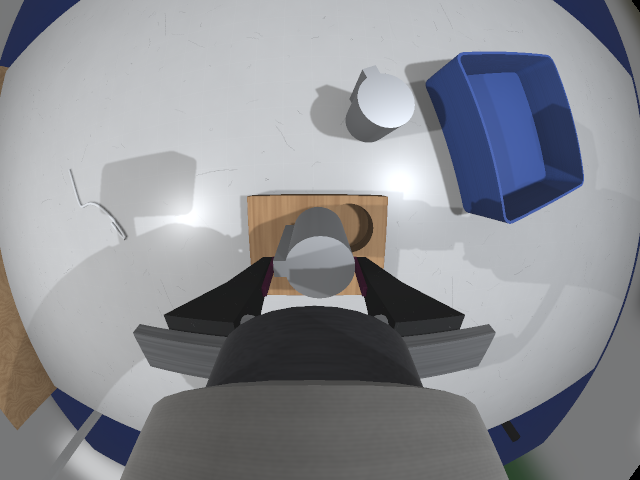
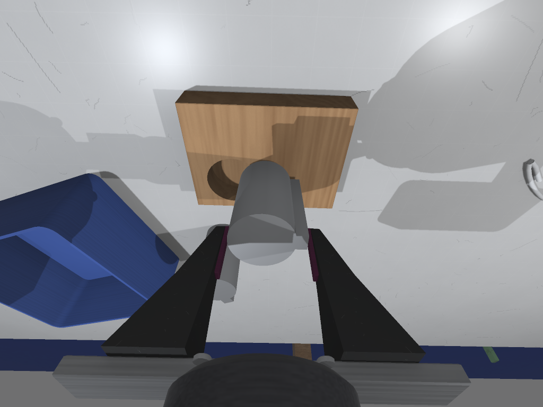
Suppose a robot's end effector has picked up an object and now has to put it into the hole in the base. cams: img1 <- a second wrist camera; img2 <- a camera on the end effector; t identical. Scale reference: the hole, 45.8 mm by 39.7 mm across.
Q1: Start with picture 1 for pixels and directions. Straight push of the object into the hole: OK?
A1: No. Tilt the object's rear end 7.9° toward the top of the picture, pivoting on its leading end. Shift the object 24.2 mm to the right and 1.2 mm toward the top of the picture. Then guide it straight in.
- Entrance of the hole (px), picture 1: (348, 228)
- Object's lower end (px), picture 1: (318, 230)
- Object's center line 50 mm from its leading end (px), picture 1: (319, 259)
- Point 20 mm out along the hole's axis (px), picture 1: (352, 233)
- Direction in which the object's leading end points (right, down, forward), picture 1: [0.00, -0.36, 0.93]
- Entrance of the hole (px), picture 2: (233, 181)
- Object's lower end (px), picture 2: (265, 184)
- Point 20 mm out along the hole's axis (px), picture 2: (230, 198)
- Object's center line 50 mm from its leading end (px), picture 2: (262, 227)
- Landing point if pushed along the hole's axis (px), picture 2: (265, 180)
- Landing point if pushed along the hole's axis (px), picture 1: (318, 229)
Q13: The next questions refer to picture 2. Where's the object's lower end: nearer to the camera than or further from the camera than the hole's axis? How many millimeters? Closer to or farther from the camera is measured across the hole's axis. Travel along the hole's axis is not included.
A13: Nearer, 4.3 mm
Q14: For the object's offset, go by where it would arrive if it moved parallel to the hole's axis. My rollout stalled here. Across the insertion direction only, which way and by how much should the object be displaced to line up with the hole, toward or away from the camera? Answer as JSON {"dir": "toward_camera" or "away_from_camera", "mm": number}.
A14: {"dir": "away_from_camera", "mm": 4.3}
